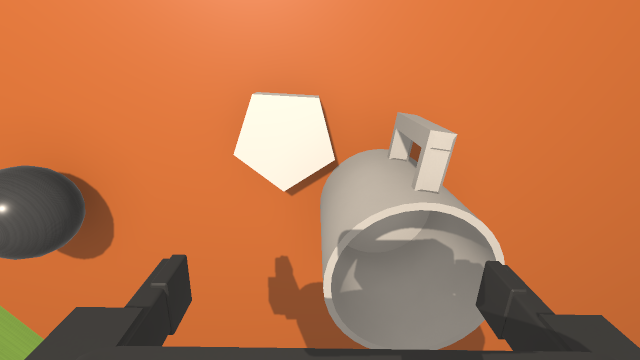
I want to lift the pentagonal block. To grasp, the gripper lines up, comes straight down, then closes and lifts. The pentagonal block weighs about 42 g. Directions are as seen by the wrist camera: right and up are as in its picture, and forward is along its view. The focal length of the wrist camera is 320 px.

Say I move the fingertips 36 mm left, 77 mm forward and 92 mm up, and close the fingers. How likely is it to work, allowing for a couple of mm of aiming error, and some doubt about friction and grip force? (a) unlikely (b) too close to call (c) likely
b

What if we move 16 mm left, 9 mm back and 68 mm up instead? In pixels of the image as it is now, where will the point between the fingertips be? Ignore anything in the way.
(289, 92)

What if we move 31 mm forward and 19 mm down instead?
(333, 299)
